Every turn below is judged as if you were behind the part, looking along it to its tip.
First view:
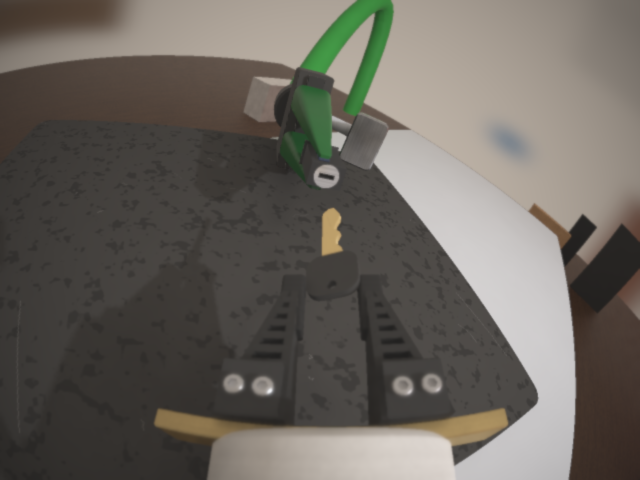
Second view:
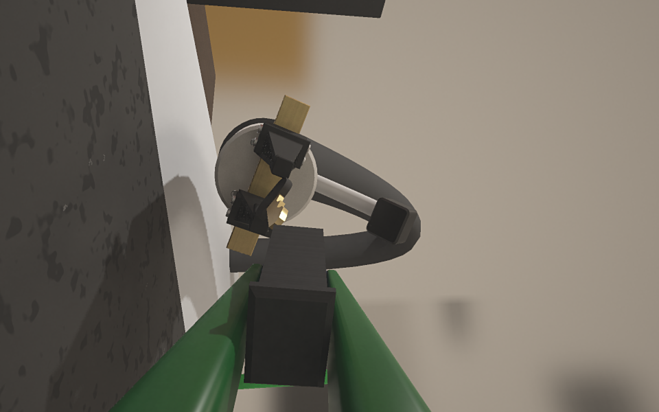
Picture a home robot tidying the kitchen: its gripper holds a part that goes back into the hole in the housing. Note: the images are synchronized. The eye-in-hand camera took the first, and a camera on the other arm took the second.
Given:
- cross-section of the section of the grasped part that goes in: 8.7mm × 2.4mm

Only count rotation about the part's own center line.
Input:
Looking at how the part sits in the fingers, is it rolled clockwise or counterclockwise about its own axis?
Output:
Counterclockwise
